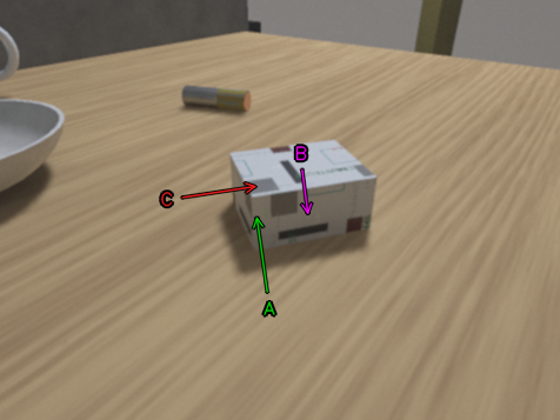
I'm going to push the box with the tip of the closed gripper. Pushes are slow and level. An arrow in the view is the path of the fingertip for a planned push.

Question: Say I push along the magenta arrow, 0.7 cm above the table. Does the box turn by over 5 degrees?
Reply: Yes.
